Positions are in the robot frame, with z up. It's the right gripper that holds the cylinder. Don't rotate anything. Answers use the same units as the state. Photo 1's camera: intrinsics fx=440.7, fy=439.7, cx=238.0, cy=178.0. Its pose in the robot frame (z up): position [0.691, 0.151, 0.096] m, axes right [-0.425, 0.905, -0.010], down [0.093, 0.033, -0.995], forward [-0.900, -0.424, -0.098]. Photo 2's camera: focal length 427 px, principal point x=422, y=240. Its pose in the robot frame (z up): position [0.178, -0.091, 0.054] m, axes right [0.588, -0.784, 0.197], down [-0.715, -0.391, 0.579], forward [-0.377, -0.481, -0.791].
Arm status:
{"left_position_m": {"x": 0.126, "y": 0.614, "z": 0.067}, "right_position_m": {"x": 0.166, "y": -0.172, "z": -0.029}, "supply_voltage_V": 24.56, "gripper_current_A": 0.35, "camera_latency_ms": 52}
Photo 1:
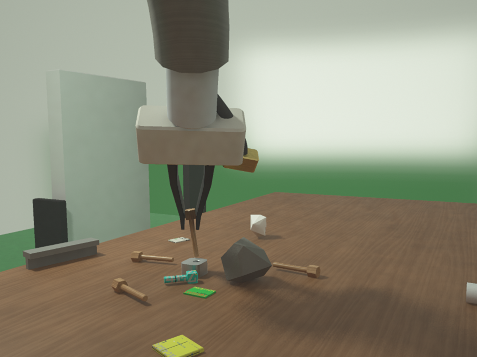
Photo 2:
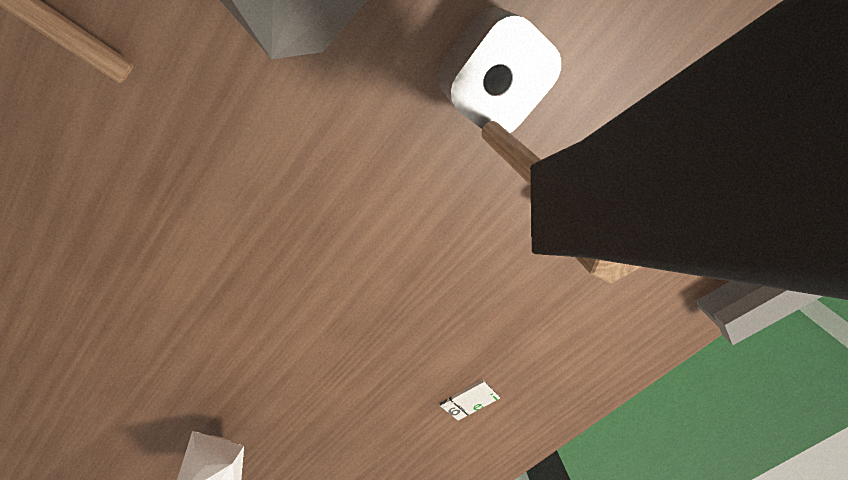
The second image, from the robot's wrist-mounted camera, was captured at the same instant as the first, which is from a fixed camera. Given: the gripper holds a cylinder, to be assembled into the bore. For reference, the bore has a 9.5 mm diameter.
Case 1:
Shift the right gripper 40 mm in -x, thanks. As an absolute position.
{"x": 0.126, "y": -0.172, "z": -0.029}
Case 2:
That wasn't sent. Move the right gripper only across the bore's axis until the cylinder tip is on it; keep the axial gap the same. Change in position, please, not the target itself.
{"x": 0.013, "y": 0.008, "z": 0.000}
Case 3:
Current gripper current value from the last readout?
0.35 A
